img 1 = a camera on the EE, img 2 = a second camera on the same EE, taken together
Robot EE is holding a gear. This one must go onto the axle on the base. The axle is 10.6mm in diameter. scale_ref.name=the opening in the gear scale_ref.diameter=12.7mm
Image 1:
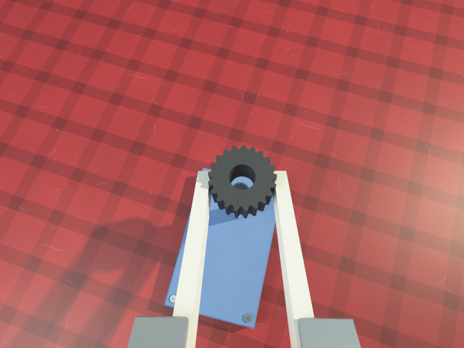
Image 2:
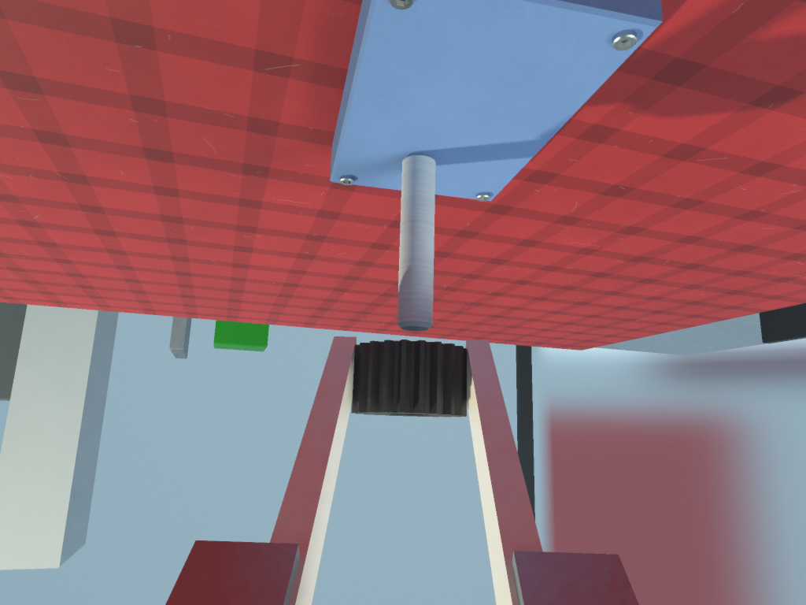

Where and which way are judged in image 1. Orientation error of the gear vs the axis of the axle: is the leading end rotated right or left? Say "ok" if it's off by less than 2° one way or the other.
ok
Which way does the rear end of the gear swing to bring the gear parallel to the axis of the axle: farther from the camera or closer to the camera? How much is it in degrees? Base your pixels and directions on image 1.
0°
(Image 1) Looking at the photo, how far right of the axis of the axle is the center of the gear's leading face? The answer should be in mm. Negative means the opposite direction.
1
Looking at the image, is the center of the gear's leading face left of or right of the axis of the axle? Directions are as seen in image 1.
Right
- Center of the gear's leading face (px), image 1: (242, 187)
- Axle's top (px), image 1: (240, 190)
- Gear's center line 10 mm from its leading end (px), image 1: (242, 182)
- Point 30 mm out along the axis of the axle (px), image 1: (239, 173)
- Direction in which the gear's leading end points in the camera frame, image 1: [0.03, 0.31, 0.95]
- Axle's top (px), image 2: (414, 328)
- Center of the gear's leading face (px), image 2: (410, 348)
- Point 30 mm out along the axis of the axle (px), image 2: (412, 432)
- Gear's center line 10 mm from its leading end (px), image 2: (409, 382)
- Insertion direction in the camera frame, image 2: [0.03, -0.97, 0.22]
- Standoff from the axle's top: 6 mm
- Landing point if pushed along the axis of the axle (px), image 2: (411, 328)
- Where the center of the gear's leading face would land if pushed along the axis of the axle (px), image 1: (242, 190)
